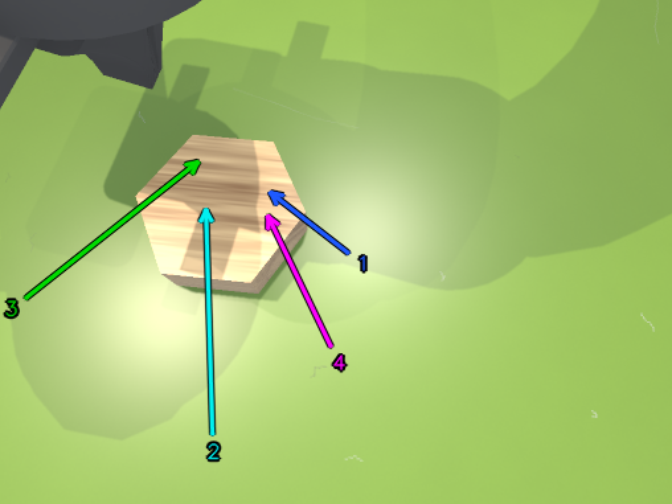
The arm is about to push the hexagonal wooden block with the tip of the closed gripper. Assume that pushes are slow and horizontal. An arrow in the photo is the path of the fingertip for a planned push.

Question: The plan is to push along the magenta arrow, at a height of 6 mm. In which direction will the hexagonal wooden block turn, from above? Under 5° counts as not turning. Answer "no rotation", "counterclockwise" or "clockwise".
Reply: counterclockwise
